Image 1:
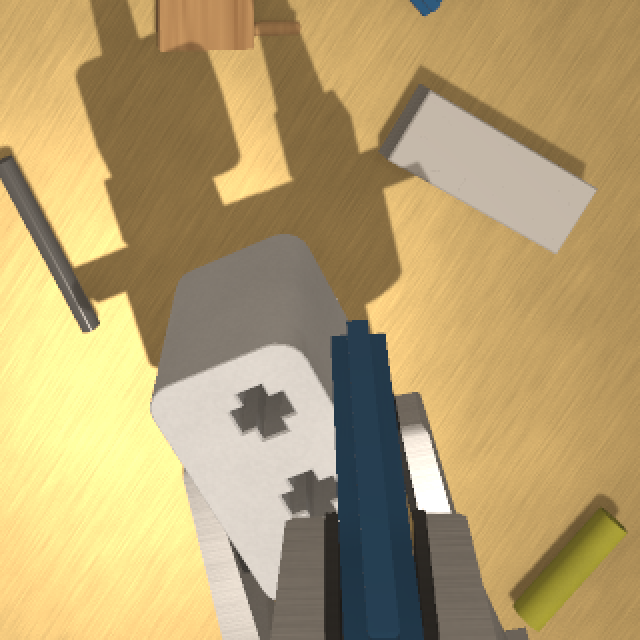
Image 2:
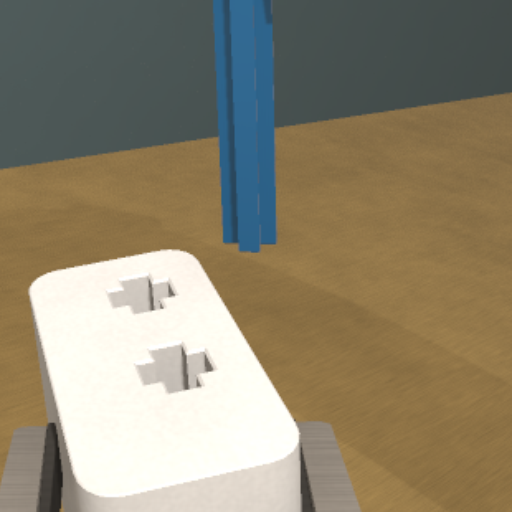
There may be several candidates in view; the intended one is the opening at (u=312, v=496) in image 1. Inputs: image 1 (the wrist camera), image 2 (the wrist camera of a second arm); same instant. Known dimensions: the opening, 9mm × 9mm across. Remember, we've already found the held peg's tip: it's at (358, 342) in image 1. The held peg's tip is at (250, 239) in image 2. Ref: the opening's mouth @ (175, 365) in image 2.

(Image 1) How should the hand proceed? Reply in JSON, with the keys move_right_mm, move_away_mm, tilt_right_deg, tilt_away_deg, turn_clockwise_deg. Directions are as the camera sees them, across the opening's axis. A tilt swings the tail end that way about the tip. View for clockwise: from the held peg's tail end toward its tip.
{"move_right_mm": -7.5, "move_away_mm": 29.0, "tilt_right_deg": -1, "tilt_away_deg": 0, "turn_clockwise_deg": -22}
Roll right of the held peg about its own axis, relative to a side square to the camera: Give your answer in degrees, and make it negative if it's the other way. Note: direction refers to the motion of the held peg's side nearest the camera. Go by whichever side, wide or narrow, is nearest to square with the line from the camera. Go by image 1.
+1.2
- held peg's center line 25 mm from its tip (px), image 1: (367, 453)
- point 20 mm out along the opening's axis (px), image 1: (311, 594)
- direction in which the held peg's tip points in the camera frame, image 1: [0.03, -0.38, 0.93]
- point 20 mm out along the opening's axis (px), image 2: (163, 227)
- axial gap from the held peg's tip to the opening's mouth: 1.4 mm
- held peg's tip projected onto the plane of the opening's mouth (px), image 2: (250, 247)
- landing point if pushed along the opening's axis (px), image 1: (358, 337)
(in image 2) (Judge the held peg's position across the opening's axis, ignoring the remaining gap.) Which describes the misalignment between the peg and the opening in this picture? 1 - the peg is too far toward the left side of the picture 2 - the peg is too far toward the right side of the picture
2
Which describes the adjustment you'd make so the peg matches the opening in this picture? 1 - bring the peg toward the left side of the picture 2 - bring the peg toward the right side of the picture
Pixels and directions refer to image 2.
1
